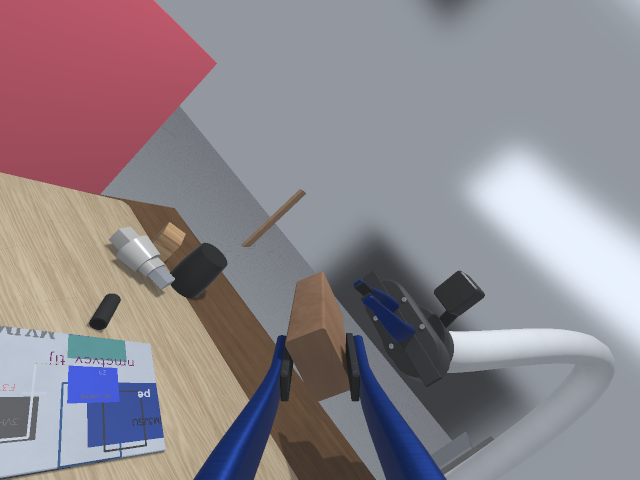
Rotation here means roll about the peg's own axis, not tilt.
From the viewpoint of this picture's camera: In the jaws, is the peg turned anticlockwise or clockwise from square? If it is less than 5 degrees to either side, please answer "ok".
Anticlockwise

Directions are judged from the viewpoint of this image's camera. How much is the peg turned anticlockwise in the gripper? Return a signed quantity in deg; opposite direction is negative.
23.2

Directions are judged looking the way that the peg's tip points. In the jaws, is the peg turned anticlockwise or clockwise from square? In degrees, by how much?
23.2 degrees anticlockwise
